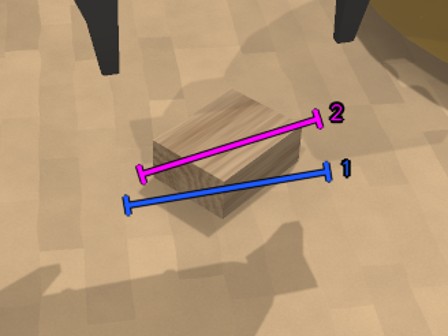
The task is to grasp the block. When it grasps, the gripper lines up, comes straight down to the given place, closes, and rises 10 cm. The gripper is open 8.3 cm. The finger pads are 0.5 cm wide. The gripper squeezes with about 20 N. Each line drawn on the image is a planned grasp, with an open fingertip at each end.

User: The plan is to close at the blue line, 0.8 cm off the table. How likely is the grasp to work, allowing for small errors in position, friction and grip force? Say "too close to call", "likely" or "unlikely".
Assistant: unlikely
